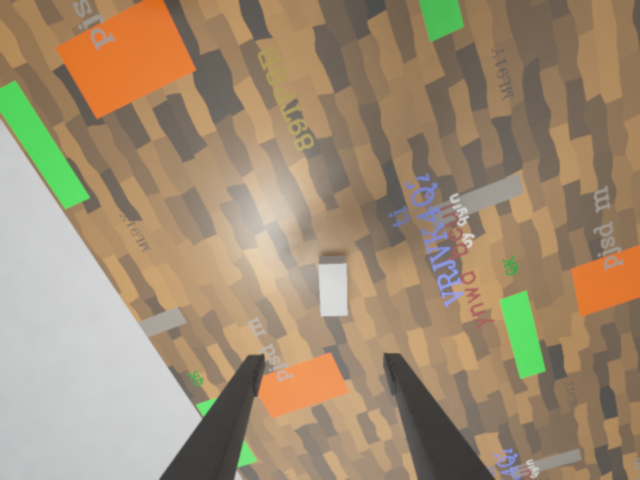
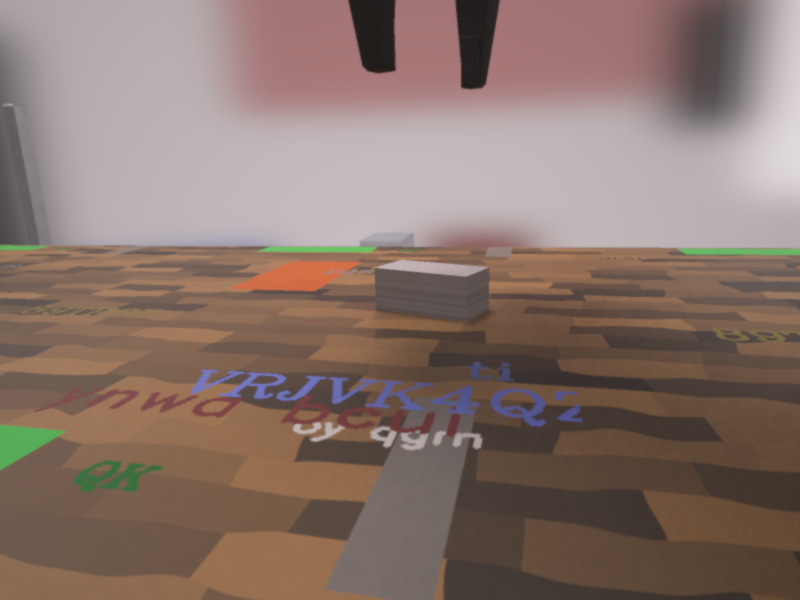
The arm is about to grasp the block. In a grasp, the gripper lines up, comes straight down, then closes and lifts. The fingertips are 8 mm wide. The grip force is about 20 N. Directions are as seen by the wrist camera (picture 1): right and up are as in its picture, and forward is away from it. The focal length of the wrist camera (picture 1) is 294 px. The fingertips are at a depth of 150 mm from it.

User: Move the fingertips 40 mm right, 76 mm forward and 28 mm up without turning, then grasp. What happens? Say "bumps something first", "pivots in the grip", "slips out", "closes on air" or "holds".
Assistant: bumps something first
